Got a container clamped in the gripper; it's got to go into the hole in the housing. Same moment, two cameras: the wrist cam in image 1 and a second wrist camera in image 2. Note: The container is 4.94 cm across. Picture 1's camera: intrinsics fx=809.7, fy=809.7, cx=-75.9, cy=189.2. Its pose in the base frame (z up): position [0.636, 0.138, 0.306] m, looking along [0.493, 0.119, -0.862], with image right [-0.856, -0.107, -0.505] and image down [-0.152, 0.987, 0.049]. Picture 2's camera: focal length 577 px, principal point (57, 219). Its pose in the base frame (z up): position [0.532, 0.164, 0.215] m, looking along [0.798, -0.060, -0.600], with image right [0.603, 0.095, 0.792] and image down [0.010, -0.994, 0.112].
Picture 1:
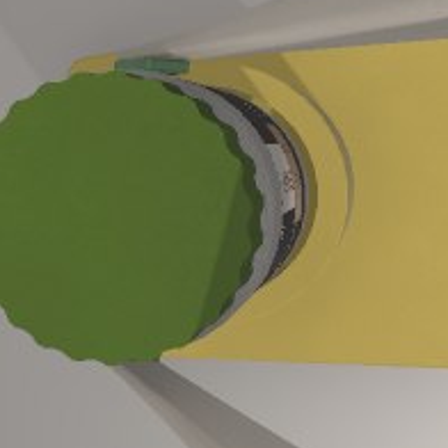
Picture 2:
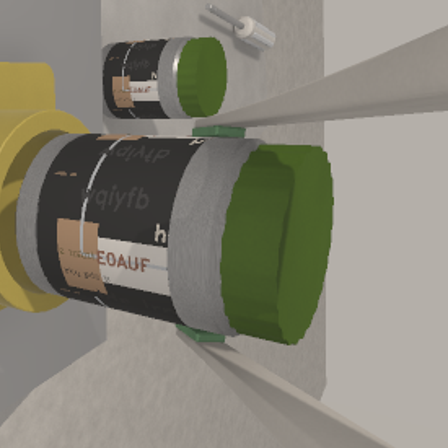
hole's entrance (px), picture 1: (198, 193)
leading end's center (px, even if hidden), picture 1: (193, 194)
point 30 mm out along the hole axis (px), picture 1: (168, 201)
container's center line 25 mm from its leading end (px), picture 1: (167, 201)
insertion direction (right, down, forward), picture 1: [0.51, -0.05, 0.86]
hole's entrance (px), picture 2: (53, 212)
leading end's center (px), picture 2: (64, 214)
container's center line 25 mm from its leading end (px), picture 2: (135, 223)
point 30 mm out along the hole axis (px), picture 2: (138, 223)
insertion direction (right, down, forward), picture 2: [-0.79, -0.11, 0.60]
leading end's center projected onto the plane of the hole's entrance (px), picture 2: (54, 212)
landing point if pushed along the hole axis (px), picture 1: (197, 193)
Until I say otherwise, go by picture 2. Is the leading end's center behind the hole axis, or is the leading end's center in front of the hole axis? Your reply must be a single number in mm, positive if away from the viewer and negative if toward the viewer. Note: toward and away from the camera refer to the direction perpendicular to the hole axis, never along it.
0.4
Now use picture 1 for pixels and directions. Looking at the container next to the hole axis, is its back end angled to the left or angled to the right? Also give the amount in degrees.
0°
